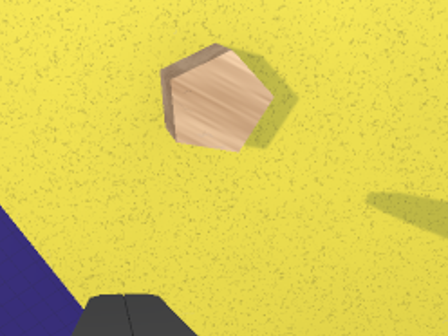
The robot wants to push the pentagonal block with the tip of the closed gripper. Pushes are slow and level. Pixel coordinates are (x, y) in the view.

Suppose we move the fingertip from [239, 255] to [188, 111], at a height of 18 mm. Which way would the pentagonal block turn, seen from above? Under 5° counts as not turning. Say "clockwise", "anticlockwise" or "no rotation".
clockwise
